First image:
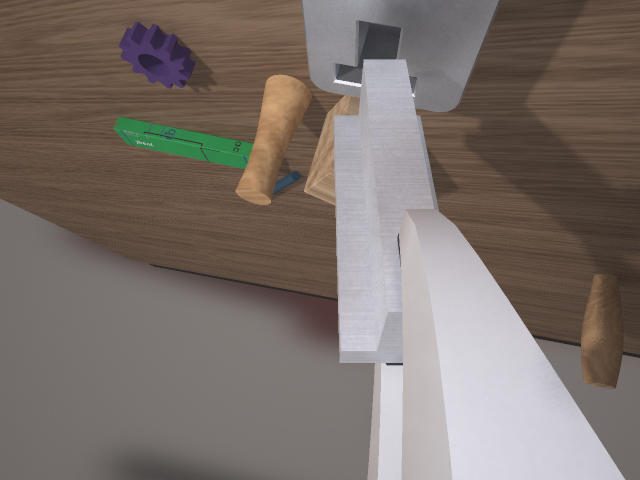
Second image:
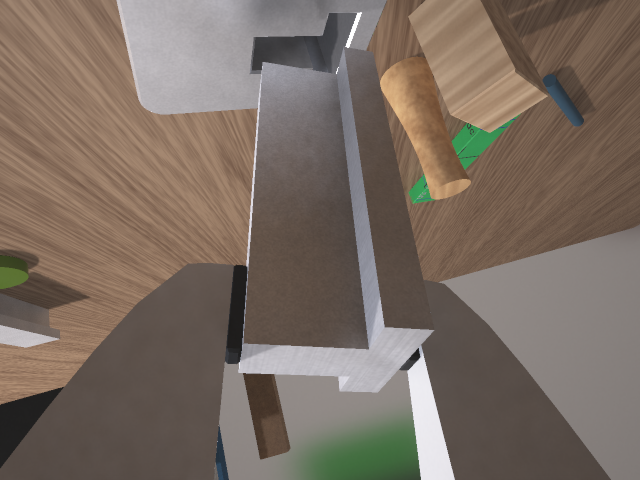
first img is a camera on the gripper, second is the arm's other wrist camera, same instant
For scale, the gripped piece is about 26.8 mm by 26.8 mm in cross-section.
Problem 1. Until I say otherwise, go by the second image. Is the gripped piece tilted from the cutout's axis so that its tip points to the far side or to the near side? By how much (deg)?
20° to the far side
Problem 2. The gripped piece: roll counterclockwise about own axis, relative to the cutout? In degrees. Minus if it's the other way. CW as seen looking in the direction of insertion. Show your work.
Across its tip, its midline runs from (260, 82) to (358, 97)
Matched to the cutout, that would run from (260, 83) to (358, 96)
So it's rolled about 1° clockwise
=> -1
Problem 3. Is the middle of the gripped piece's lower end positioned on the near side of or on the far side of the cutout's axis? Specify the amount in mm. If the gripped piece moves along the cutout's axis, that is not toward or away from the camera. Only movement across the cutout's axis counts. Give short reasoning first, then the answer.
The second image: tip at (310, 90), cutout at (300, 54)
The first image: tip at (379, 99), cutout at (376, 59)
Let g be the gap along the axis, d the offset away from the second image's camera, and s the offset to the right in the second image
s ≈ -0.3 mm
In the second image it looks 9.0 mm out along the axis: 0.75 g + 0.66 d = 9.0
In the first image it looks 4.0 mm across the axis (right is positive): -0.86 d + 0.51 s = 4.0
Solving: g = 16.2 mm, d = -4.8 mm
=> 4.8 mm to the near side
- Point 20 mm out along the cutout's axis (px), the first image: (362, 112)
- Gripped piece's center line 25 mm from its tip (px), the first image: (386, 159)
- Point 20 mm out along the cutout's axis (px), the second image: (318, 111)
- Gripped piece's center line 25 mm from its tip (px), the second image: (313, 152)
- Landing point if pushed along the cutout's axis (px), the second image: (296, 43)
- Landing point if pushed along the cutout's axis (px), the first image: (390, 57)
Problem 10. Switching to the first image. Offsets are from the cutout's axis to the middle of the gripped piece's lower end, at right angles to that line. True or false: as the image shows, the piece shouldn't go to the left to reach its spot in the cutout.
False
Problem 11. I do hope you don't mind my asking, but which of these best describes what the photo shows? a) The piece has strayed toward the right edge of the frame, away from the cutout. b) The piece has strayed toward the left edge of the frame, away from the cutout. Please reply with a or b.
a
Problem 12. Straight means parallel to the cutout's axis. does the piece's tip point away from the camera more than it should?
yes
